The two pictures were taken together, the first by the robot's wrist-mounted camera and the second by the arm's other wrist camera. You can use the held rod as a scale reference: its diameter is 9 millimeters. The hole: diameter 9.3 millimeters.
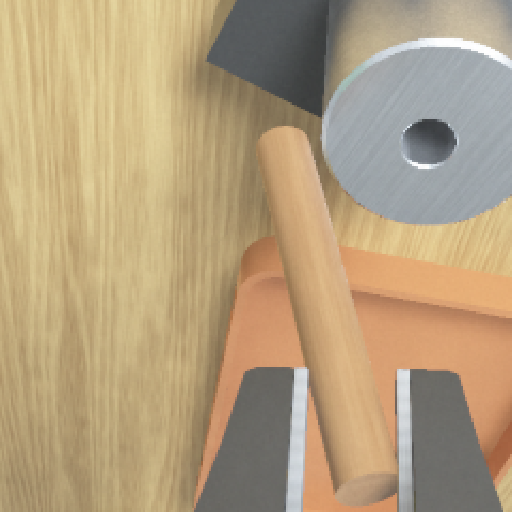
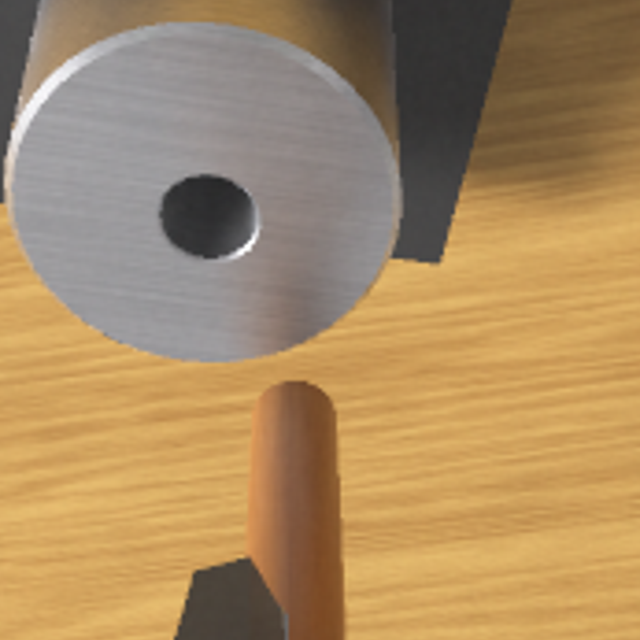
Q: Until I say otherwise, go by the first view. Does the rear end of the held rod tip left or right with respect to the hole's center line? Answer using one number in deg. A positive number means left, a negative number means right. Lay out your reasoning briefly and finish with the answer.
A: Leading end at (282, 147)
50 mm back along its center line: (345, 395)
If it were straight, that would be at (260, 380)
The difference has a component of 83.0 px right
At about 7.4 px/mm, that's 83.0 / 7.4 = 11.2 mm
Its rear end leans asin(11.2 / 50) = 13° that way, so its leading end points left
So: -13
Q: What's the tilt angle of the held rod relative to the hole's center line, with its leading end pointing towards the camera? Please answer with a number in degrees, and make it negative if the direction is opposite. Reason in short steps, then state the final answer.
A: If it were straight, the held rod would be seen about 37° from end-on
It's seen about 43° from end-on
Its rear end leans 43 - 37 = 6° away from the camera, so its leading end points towards the camera
So: 6
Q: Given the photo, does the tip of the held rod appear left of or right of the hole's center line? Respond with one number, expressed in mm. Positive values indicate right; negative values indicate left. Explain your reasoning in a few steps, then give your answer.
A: Leading end at (282, 147), hole at (428, 144)
Gap along the axis ≈ 2.4 mm
Pushed straight in, it lands at (283, 138)
Its miss has a component of 145.3 px left
Scale that way ≈ 5.95 px/mm
Offset = 145.3 / 5.95 = 24.4 mm
So: -24.4
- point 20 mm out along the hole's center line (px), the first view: (433, 223)
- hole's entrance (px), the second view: (208, 219)
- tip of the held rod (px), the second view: (294, 419)
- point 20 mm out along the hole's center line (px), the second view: (198, 355)
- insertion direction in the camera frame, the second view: [0.00, -0.78, 0.63]
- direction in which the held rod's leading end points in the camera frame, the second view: [-0.01, -0.60, 0.80]
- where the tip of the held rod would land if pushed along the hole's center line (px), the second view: (294, 404)
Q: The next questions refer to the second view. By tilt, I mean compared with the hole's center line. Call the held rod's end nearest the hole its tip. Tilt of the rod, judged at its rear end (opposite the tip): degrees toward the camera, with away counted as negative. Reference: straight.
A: 14°
